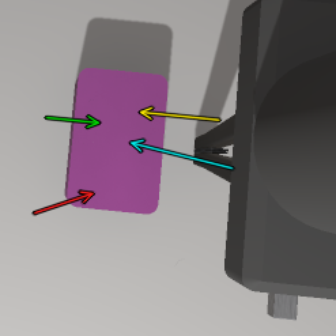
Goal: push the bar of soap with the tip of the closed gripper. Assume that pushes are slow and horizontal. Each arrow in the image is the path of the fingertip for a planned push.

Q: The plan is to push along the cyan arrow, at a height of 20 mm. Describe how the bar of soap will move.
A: It slides along with almost no turn.
